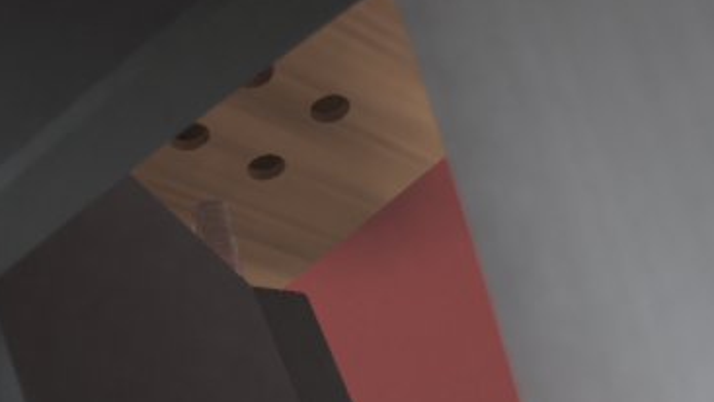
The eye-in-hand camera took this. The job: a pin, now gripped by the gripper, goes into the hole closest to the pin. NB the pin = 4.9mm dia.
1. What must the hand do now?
Move the pin 0.7 mm left and 1.1 mm towards the camera. Then slide it straight in.

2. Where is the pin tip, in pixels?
(209, 212)

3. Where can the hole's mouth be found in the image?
(189, 136)

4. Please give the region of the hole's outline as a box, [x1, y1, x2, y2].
[168, 122, 209, 150]

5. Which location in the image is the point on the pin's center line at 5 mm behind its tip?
(216, 244)

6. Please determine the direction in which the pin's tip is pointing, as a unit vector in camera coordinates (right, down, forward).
[-0.18, -0.86, 0.47]

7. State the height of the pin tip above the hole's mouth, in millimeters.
12.0 mm

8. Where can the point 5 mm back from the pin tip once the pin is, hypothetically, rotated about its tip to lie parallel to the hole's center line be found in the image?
(216, 244)
